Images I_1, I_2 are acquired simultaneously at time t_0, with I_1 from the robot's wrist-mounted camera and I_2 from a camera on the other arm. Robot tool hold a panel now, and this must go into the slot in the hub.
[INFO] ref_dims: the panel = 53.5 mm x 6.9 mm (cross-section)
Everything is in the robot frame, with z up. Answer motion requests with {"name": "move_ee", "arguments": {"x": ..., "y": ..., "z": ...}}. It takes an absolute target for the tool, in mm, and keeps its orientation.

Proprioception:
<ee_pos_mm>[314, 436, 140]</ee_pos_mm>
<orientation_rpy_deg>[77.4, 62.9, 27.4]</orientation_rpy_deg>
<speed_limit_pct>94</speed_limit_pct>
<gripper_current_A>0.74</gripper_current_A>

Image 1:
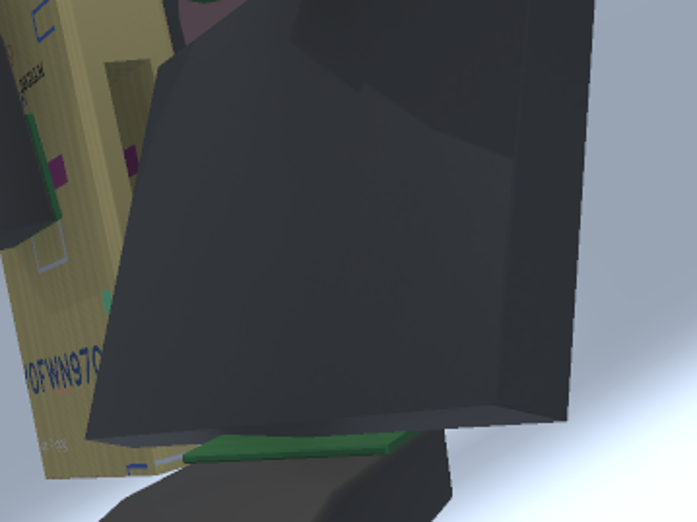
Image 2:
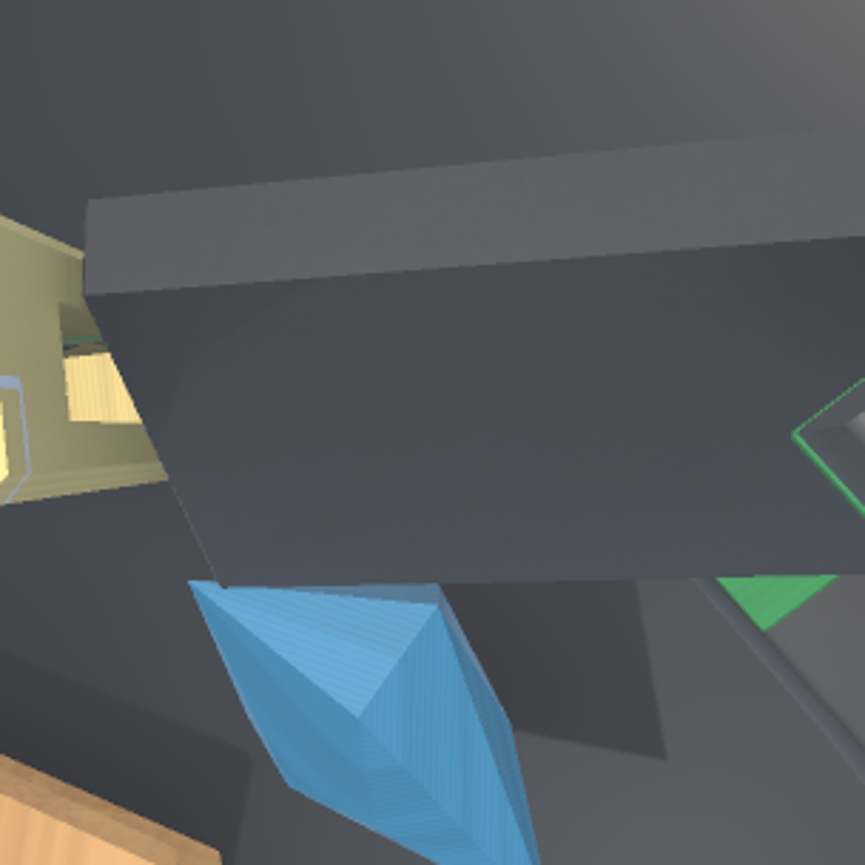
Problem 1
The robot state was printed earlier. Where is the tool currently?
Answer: [314, 436, 140]
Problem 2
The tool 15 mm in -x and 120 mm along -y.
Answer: {"name": "move_ee", "arguments": {"x": 299, "y": 316, "z": 140}}
